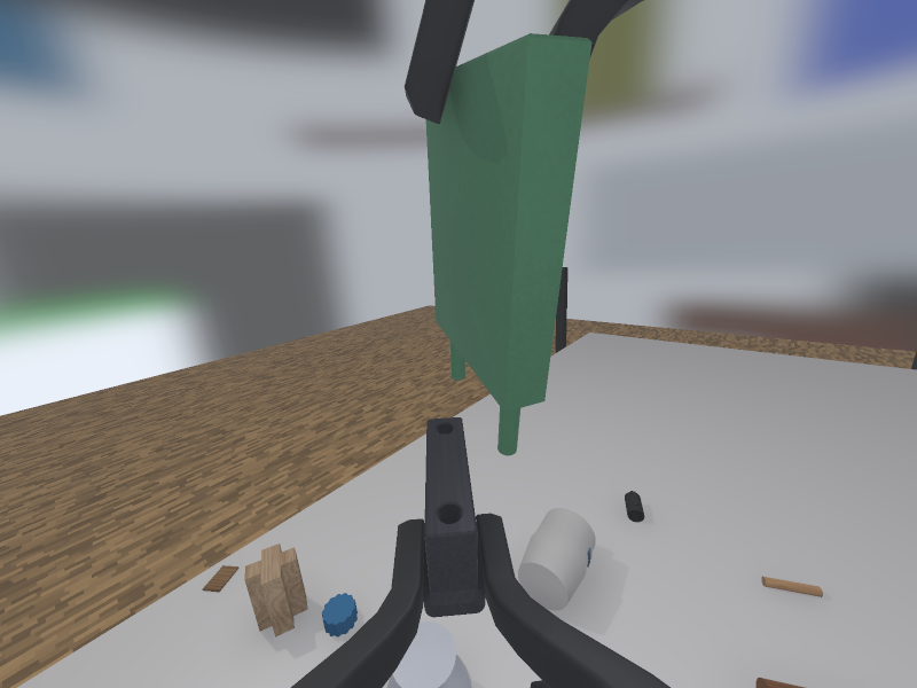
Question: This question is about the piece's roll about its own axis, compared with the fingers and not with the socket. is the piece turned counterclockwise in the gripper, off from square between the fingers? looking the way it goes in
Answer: yes

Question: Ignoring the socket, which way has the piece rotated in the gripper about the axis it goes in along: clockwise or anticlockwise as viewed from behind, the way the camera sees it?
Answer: anticlockwise

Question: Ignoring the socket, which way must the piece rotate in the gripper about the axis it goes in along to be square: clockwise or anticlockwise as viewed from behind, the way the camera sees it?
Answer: clockwise

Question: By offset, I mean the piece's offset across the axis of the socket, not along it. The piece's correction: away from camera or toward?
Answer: Toward the camera.

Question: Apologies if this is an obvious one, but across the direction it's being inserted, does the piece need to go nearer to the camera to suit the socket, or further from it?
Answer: nearer

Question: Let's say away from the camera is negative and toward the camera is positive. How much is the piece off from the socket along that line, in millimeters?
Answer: -6.4 mm

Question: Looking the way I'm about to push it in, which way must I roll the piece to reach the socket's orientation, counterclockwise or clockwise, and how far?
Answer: Clockwise, 17°.

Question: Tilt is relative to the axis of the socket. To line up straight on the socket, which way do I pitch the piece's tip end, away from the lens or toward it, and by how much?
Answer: Toward the lens, 7°

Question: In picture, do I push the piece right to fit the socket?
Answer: No

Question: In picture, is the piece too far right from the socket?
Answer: Yes
